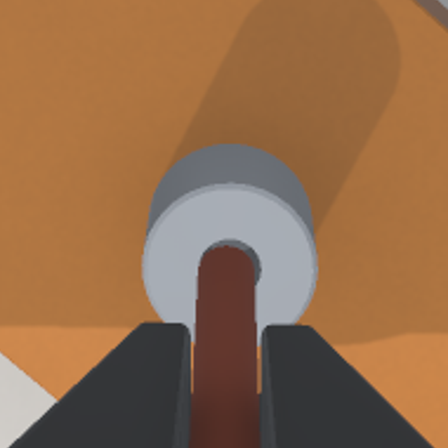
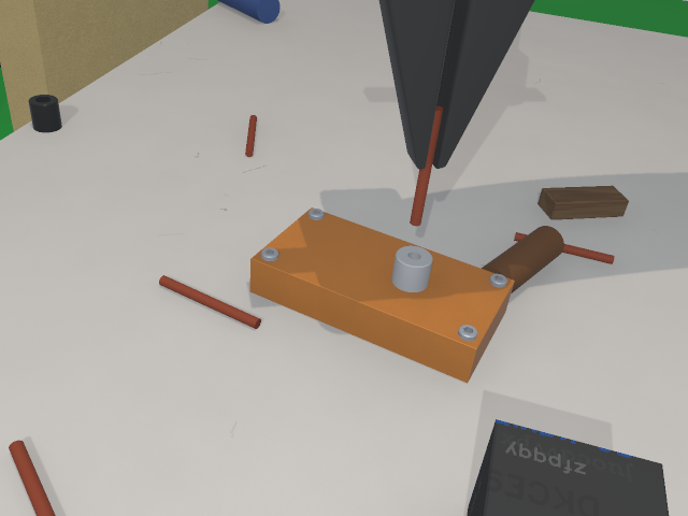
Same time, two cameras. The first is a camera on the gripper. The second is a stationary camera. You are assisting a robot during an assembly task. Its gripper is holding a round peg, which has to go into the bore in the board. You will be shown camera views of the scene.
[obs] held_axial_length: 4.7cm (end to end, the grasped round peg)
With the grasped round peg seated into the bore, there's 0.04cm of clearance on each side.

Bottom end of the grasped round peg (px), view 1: (226, 272)
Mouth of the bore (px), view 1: (229, 269)
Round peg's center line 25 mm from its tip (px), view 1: (224, 416)
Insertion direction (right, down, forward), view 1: [0.04, -0.18, 0.98]
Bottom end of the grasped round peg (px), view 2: (415, 223)
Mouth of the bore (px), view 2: (414, 255)
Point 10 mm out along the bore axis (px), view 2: (418, 234)
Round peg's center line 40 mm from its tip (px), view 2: (433, 126)
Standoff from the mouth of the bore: 12.4 mm
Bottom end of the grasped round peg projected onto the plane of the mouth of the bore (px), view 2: (410, 249)
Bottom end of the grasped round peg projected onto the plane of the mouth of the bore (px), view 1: (226, 221)
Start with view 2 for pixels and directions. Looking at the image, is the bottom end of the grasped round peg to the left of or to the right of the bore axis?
Left
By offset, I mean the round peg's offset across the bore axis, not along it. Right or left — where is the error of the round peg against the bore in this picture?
Left
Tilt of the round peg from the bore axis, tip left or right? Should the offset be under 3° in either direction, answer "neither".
neither
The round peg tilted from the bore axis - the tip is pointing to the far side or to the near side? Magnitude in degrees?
Far side, 0.9°
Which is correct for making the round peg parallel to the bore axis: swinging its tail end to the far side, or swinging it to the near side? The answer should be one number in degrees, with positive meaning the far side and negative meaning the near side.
0.9
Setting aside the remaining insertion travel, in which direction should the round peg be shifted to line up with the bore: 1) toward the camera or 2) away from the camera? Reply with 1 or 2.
1
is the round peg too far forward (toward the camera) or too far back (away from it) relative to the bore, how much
too far back, 3.6 mm
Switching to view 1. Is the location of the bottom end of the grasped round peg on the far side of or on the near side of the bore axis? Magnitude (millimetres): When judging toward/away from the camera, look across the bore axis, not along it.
Near side, 4.1 mm
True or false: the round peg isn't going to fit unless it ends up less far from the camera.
False
